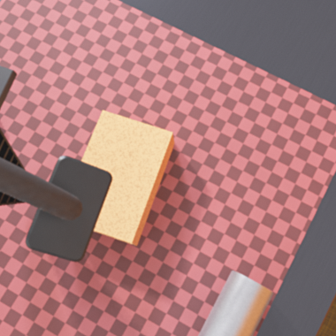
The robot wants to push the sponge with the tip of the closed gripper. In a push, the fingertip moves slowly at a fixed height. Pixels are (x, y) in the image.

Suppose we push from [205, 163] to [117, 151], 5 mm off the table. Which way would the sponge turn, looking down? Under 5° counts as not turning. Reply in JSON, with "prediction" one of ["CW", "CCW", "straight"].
{"prediction": "CCW"}
